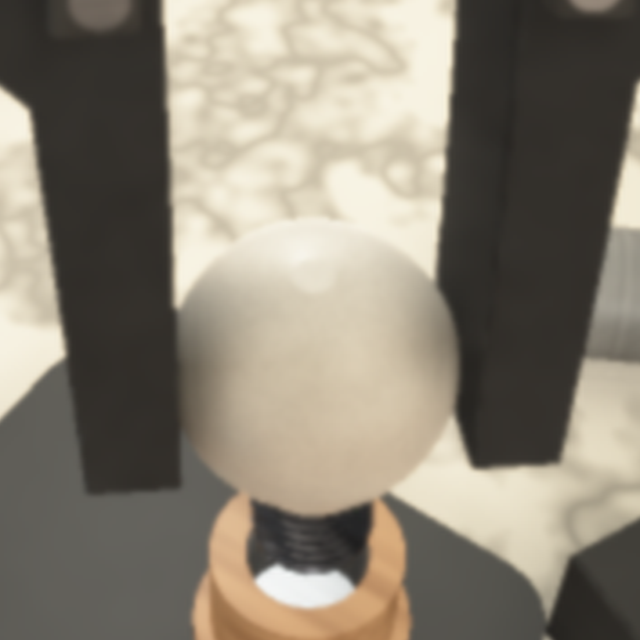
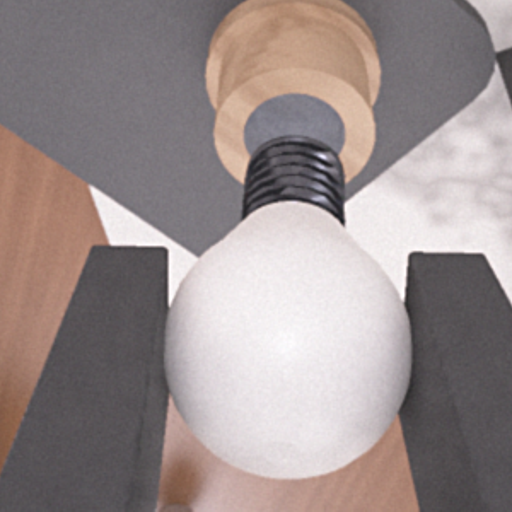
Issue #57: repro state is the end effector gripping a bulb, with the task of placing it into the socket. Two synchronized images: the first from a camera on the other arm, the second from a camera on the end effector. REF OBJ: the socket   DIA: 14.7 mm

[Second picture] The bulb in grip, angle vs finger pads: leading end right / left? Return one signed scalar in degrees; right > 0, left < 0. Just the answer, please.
4
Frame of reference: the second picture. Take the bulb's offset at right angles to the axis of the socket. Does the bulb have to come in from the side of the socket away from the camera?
Yes
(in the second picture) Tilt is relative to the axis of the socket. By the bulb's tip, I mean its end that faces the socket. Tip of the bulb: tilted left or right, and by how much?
Right by 3°
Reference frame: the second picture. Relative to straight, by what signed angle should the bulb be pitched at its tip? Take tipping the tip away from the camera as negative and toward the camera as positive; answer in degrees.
-3°
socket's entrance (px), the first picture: [307, 552]
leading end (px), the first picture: [312, 524]
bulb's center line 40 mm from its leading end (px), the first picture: [313, 309]
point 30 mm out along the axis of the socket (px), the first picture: [320, 396]
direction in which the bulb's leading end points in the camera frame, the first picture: [0.11, 0.48, 0.87]
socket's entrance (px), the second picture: [294, 136]
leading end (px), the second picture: [295, 171]
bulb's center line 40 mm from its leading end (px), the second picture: [283, 412]
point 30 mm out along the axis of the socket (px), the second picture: [298, 282]
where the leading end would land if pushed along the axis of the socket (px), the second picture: [294, 140]
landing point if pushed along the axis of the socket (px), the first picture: [309, 558]
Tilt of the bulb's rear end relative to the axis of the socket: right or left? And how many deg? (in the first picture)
left, 2 degrees
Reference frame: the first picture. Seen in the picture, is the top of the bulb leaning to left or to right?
left
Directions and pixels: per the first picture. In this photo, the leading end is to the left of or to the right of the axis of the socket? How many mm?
0 mm
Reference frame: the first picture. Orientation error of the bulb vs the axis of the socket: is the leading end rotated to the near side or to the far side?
far side
